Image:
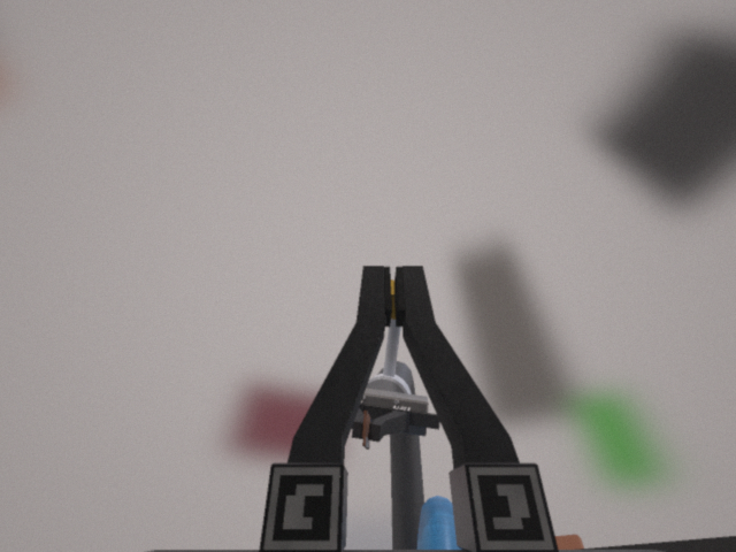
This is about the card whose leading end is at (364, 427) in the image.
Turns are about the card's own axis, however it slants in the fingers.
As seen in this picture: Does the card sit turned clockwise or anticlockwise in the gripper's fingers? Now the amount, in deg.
6° anticlockwise

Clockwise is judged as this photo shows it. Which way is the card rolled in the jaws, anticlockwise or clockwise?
anticlockwise

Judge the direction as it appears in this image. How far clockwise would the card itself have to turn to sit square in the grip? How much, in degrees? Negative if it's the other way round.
6

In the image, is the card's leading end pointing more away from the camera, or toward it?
toward

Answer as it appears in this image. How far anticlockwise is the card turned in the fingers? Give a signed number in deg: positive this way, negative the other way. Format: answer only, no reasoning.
6
